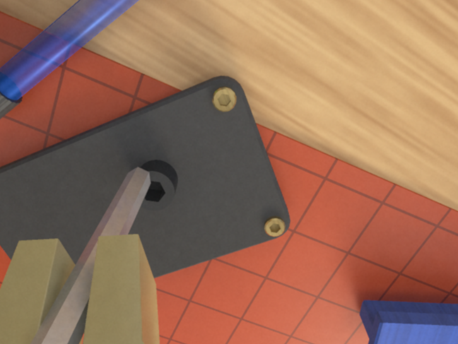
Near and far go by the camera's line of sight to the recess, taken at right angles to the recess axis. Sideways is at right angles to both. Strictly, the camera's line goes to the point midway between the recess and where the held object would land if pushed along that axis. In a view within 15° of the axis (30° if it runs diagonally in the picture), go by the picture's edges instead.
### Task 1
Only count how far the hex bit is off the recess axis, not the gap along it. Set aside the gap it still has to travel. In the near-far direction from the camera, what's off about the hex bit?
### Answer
It's too near the camera.
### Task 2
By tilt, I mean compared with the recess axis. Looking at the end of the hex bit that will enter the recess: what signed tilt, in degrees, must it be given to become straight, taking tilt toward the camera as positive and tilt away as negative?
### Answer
-3.8°
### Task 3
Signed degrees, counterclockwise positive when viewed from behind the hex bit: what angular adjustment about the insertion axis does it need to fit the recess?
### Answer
+19.0
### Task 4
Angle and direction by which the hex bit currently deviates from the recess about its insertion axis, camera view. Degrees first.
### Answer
19.0° clockwise
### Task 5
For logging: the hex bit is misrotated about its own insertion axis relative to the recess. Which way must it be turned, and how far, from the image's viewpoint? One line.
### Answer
counterclockwise 19.0 degrees
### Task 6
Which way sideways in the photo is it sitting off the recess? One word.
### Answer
left
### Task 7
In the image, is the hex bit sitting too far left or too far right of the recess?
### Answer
Left
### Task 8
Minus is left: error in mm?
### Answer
-4.8 mm
